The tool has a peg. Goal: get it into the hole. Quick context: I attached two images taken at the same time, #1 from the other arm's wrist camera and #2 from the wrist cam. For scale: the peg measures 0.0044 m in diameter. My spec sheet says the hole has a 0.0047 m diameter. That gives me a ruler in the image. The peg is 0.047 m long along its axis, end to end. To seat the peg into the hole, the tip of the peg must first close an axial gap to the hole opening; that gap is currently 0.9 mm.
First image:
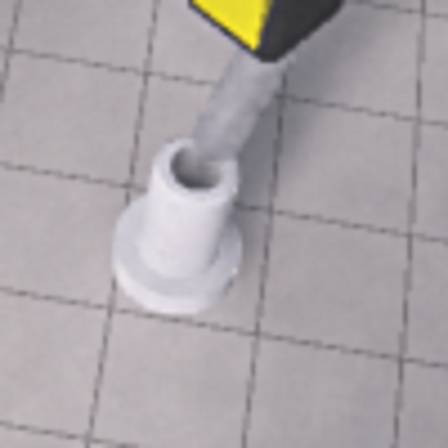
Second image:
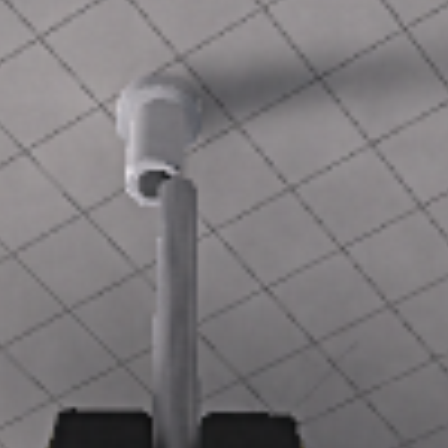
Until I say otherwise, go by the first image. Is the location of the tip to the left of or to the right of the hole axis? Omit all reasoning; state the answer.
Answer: Right

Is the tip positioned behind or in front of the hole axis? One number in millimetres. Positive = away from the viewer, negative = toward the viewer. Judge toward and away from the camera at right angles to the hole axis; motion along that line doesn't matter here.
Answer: 3

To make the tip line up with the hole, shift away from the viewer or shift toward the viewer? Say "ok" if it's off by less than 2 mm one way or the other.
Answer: Toward

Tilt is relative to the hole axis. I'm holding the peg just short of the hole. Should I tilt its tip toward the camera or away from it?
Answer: Toward the camera.
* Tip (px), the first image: [215, 141]
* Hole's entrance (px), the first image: [197, 168]
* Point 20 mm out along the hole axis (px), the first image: [234, 18]
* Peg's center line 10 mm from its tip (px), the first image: [249, 81]
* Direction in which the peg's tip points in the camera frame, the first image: [-0.07, 0.48, 0.88]
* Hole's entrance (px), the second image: [155, 184]
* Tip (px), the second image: [177, 187]
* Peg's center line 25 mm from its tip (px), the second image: [175, 402]
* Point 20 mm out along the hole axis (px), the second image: [148, 326]
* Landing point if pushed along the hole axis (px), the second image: [177, 182]
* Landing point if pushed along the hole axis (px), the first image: [214, 146]

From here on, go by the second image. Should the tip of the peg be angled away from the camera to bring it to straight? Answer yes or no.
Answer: yes

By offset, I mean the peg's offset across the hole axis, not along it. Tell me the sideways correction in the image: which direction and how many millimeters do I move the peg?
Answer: Left, 3 mm

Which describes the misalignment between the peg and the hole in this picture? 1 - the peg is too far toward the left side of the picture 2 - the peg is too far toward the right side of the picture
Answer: 2
